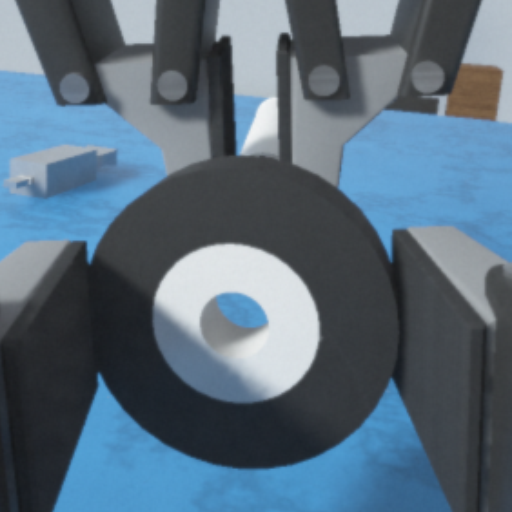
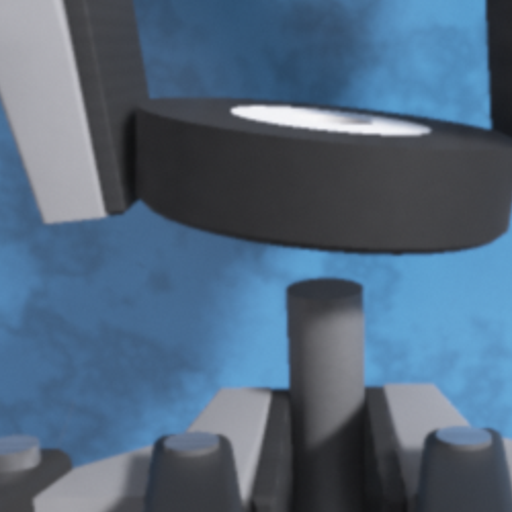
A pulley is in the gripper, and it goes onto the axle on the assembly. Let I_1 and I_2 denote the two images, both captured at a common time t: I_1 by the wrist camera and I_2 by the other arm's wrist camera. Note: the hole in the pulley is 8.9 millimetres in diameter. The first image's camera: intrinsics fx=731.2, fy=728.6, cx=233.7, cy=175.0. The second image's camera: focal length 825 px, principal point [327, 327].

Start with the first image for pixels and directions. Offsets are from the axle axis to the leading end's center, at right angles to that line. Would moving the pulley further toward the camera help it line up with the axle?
Yes
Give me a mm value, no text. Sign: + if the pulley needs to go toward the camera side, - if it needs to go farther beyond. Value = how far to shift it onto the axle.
5
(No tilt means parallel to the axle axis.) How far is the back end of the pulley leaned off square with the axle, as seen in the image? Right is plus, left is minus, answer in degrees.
-7°
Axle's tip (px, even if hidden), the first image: [250, 248]
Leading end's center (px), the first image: [247, 297]
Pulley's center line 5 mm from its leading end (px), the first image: [240, 311]
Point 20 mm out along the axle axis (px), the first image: [239, 299]
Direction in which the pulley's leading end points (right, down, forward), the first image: [0.20, -0.21, 0.96]
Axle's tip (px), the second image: [324, 288]
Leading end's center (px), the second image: [322, 208]
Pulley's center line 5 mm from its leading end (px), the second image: [327, 162]
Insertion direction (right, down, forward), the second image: [0.02, 0.94, 0.33]
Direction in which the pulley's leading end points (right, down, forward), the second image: [-0.10, 0.94, 0.33]
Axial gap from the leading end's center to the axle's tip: 8 mm
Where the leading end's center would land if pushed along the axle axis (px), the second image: [324, 276]
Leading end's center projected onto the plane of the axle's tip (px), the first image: [251, 278]
